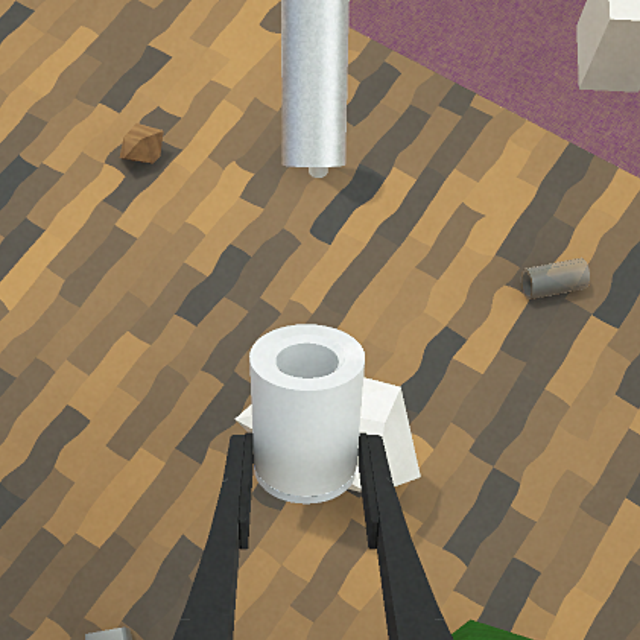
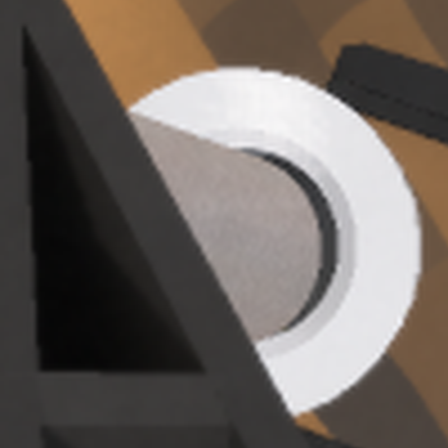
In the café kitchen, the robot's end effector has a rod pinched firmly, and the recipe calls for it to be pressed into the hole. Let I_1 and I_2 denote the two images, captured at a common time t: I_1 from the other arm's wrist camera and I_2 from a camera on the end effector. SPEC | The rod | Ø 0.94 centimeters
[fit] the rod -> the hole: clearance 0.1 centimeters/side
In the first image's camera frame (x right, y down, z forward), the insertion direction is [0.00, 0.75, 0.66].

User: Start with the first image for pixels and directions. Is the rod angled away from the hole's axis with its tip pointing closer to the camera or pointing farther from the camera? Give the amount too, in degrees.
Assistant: Closer, 17.8°
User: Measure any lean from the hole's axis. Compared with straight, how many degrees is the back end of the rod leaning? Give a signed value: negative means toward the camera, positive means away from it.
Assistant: +17.8°
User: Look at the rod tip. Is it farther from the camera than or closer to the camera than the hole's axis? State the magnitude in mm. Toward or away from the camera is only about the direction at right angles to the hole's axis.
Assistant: Closer, 2 mm
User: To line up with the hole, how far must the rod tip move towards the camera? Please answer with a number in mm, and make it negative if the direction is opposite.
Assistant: -2
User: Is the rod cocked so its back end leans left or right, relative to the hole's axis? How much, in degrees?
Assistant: Left, 0.7°
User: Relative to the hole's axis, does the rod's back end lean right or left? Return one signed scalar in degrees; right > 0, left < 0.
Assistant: -0.7
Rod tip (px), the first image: (313, 164)
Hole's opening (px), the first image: (307, 355)
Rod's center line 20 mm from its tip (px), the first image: (315, 12)
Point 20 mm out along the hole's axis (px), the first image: (309, 254)
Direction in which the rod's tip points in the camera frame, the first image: [0.00, 0.92, 0.39]
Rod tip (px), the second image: (229, 249)
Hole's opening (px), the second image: (240, 243)
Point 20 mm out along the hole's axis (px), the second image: (217, 244)
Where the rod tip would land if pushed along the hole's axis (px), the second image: (269, 247)
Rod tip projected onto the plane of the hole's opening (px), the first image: (309, 361)
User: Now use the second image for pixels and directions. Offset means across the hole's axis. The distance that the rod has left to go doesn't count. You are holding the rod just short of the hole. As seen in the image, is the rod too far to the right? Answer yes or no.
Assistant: Yes
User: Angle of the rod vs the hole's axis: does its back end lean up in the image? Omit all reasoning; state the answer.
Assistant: Yes
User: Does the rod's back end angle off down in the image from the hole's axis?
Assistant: No
